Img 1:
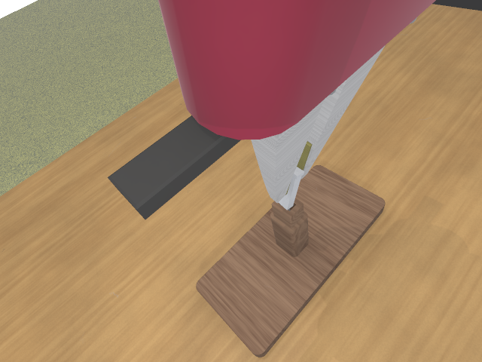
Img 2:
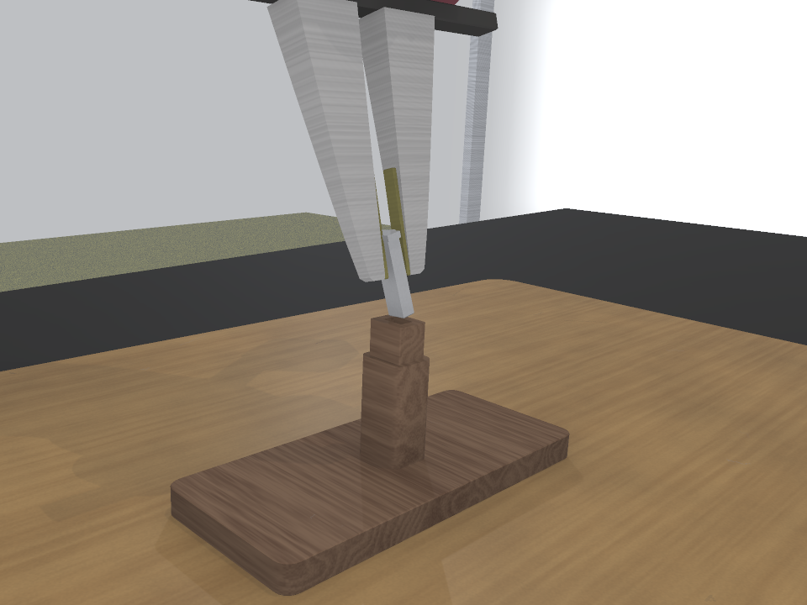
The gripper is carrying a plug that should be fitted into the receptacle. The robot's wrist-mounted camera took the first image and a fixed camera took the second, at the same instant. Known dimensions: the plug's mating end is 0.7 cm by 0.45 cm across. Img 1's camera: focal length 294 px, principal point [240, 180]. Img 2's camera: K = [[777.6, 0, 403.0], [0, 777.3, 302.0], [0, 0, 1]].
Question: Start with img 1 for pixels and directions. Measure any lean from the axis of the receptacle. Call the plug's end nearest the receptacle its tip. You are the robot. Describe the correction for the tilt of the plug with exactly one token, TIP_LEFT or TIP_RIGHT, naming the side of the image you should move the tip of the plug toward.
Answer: TIP_RIGHT

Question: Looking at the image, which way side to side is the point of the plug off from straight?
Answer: Left

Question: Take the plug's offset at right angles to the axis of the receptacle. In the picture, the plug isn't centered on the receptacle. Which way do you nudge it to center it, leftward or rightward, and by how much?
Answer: Rightward, 1 mm

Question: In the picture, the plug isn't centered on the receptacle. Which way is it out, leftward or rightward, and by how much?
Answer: Leftward, 1 mm

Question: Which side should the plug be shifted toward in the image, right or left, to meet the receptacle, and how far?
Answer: Right, 1 mm

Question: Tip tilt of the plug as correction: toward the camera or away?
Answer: As correction, the tip should be tilted 4° away from the camera.

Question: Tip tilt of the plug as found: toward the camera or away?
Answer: As found, the tip is tilted 4° toward the camera.

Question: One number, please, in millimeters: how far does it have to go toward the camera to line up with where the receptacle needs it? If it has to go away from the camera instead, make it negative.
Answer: -1 mm
